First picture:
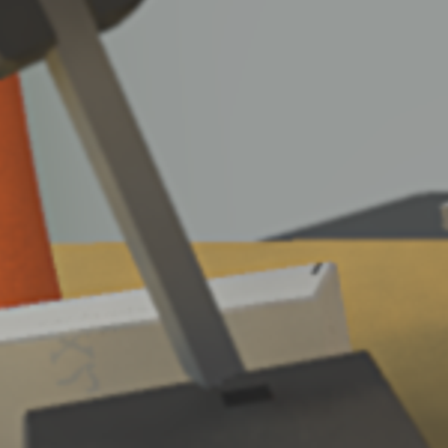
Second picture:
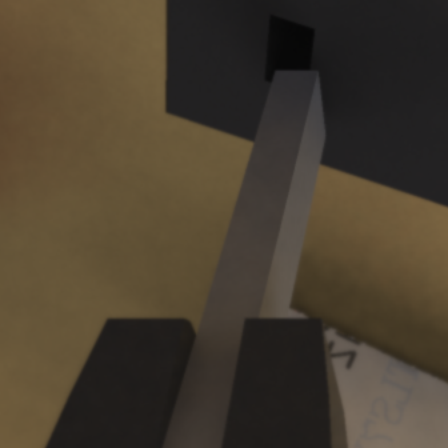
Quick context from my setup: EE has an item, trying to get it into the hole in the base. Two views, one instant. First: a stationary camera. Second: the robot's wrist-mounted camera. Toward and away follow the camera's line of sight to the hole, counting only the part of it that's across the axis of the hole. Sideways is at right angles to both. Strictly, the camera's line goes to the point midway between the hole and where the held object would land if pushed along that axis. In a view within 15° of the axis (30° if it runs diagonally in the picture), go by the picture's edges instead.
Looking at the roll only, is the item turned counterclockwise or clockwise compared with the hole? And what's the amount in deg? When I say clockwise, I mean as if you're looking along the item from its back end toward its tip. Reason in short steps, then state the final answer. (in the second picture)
Across its tip, its midline runs from (280, 103) to (322, 103)
Matched to the hole, that would run from (280, 99) to (322, 106)
So it's rolled about 13° counterclockwise
Answer: counterclockwise, 13°

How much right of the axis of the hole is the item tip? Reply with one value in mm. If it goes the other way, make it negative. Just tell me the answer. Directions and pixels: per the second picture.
3.8

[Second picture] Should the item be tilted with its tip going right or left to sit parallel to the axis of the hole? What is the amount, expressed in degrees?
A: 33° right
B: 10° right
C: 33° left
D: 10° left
B

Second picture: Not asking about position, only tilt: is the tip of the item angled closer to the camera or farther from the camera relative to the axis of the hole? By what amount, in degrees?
farther, 10°

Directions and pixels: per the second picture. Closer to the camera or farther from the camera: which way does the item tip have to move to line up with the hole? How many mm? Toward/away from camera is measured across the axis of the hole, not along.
closer, 2.8 mm

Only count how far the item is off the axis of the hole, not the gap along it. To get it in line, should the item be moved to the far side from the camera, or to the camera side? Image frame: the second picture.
To the camera side, 2.8 mm.

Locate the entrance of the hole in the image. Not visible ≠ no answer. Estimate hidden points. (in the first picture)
(247, 395)

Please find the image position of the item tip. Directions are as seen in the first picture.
(215, 373)

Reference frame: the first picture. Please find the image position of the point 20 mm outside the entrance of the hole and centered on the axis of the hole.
(210, 197)

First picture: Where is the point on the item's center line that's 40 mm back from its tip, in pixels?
(51, 2)

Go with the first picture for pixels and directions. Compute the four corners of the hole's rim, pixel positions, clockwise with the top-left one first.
(220, 392), (267, 383), (274, 399), (225, 408)

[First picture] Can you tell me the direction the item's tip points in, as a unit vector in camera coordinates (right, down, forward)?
[0.34, 0.86, 0.39]

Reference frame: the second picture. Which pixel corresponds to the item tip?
(301, 103)

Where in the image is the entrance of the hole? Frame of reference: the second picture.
(289, 55)

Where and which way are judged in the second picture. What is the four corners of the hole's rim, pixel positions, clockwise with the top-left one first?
(270, 14), (315, 28), (307, 94), (264, 80)

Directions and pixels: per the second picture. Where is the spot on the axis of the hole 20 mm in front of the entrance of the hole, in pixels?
(203, 178)

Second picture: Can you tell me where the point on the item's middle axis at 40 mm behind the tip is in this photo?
(224, 405)

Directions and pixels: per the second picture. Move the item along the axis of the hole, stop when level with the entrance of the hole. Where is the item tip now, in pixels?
(308, 92)

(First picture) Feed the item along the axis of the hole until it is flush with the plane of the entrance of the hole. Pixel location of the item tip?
(219, 393)
